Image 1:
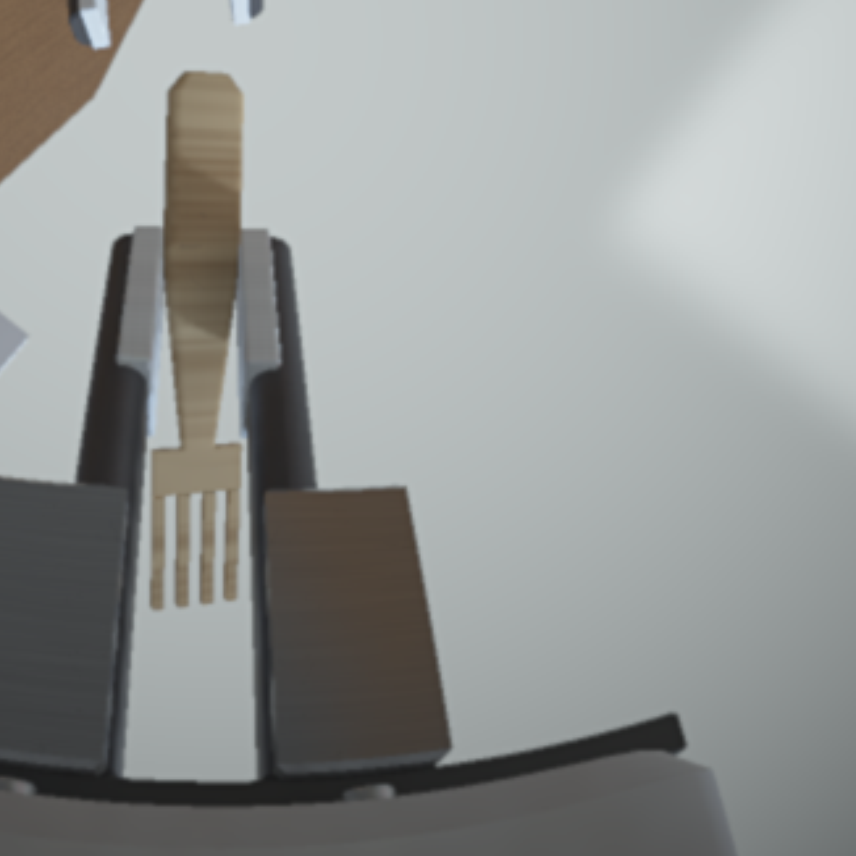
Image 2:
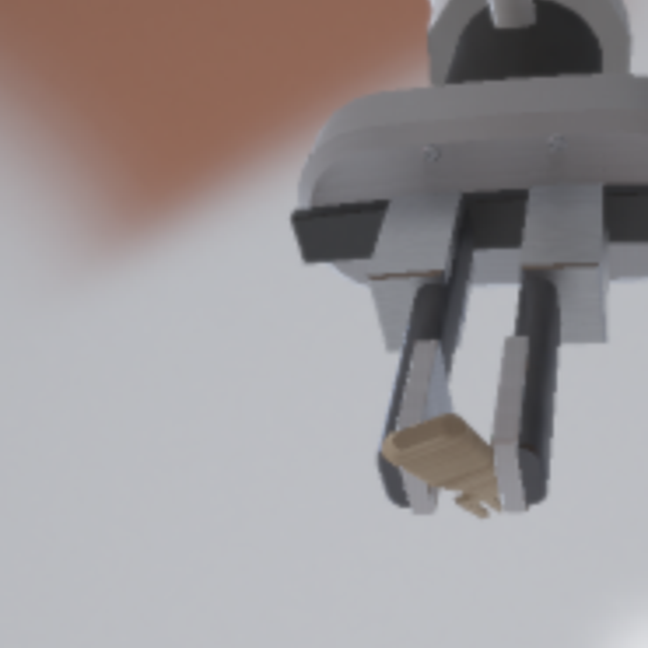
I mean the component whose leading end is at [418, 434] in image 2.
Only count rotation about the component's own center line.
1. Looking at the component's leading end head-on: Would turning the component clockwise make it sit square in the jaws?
Yes
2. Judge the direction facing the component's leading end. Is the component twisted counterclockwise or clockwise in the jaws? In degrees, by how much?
18° counterclockwise
